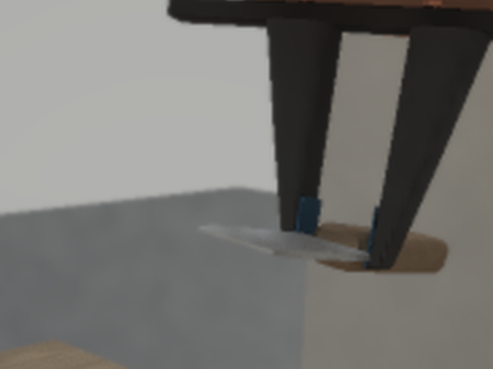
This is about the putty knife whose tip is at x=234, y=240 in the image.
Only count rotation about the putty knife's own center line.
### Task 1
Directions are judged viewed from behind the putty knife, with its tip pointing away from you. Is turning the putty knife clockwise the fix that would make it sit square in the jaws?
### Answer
yes
